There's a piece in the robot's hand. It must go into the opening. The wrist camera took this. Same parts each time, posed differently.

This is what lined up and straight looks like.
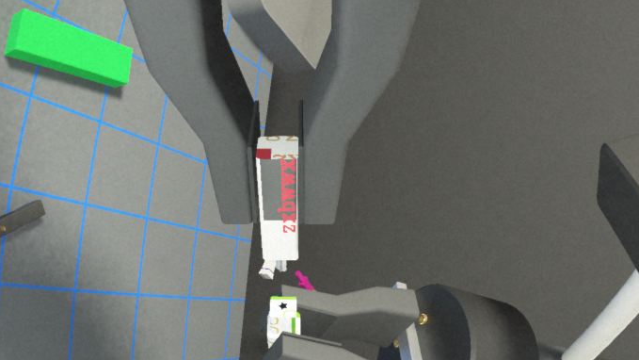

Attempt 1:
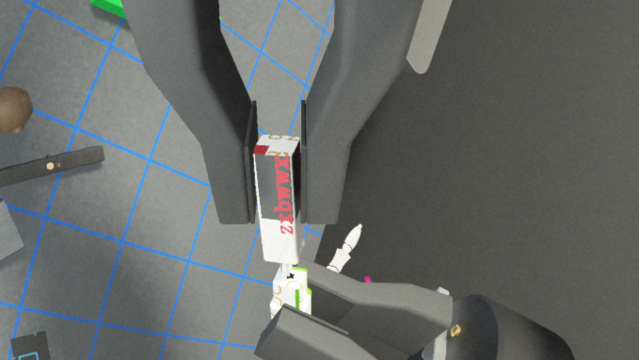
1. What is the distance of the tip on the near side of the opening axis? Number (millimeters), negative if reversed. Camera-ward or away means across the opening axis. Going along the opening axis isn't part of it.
0
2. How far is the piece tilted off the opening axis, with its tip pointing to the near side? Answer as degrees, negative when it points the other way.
+3
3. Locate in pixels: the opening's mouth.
(290, 275)

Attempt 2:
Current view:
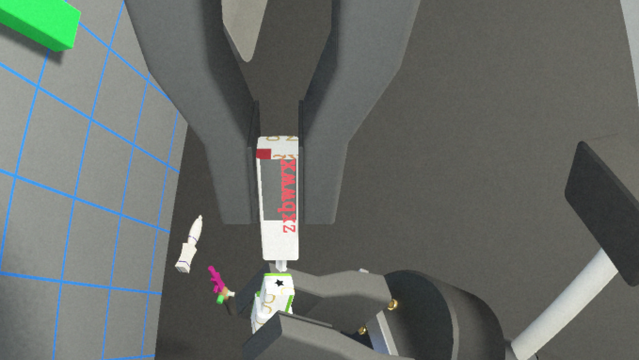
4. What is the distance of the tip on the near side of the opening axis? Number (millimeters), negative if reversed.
-1
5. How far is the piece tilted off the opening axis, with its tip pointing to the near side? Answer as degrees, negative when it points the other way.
-4
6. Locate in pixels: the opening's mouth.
(279, 283)
